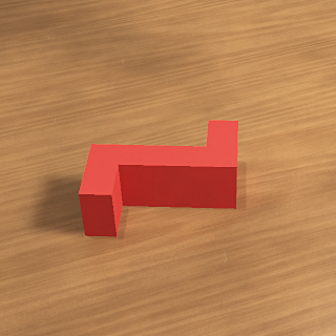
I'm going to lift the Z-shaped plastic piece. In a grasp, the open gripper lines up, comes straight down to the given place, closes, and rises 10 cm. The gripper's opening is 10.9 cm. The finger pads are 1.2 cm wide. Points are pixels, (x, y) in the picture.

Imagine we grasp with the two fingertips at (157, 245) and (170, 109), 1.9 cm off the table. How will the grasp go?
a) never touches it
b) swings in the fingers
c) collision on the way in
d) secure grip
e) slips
d
